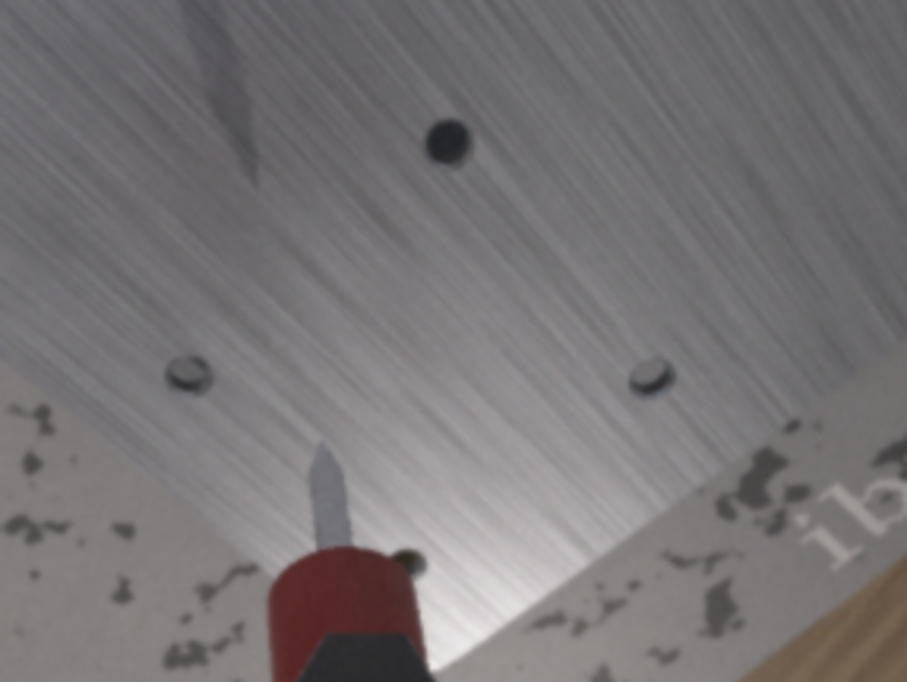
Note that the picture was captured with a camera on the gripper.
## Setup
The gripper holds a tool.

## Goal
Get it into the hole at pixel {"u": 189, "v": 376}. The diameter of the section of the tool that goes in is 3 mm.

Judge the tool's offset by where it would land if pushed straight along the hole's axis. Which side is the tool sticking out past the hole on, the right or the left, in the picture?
right
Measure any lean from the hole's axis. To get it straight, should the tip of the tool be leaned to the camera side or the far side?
Lean it 3.7° to the far side.
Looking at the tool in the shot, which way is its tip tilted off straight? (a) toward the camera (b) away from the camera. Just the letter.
a
